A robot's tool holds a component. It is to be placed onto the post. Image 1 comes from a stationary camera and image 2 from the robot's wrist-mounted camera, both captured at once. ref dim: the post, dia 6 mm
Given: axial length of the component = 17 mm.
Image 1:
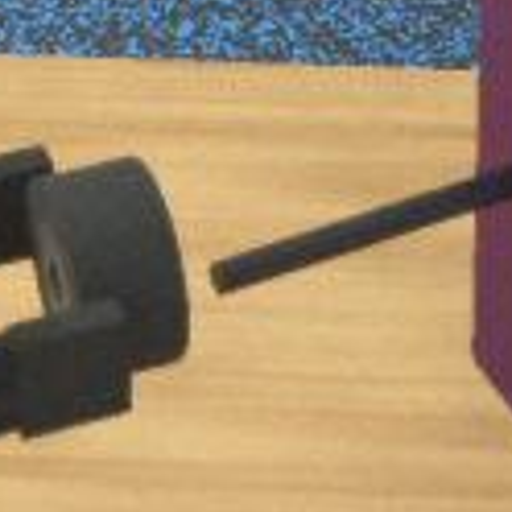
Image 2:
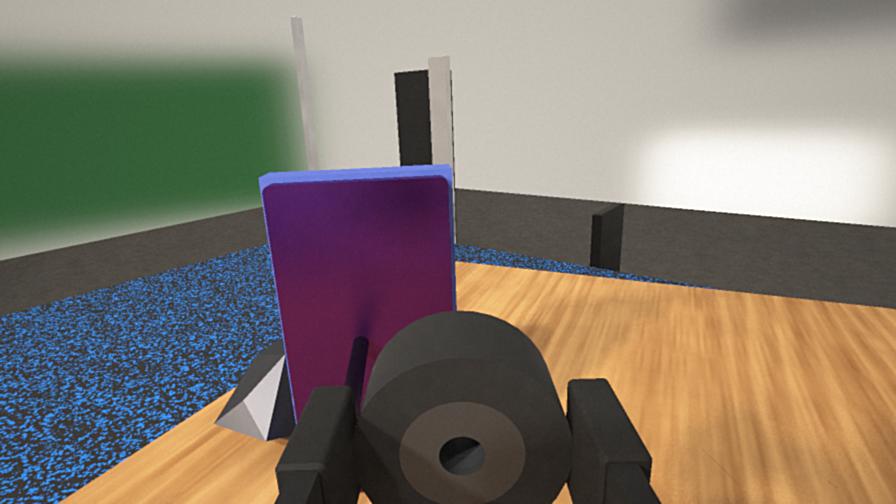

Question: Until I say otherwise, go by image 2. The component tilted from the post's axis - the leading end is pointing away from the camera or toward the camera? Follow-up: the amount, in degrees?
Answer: 0°
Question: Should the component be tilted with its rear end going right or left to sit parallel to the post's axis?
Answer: Right
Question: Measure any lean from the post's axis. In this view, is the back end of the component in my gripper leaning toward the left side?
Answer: Yes
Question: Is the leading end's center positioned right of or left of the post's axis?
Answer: Right
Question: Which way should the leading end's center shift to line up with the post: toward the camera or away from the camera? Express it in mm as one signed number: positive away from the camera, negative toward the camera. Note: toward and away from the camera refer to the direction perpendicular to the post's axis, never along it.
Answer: 37
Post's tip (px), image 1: (215, 280)
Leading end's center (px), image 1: (158, 257)
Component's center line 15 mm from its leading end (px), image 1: (65, 280)
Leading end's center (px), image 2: (460, 391)
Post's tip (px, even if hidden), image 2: (338, 476)
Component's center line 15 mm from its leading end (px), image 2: (462, 448)
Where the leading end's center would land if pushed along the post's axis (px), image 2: (448, 336)
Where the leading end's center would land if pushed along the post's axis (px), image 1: (284, 215)
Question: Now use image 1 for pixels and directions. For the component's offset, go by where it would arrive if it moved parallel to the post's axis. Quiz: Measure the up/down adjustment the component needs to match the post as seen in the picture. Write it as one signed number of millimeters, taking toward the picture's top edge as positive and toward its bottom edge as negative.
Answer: -6 mm
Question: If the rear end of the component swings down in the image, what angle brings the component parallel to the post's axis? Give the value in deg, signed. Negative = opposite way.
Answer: 4
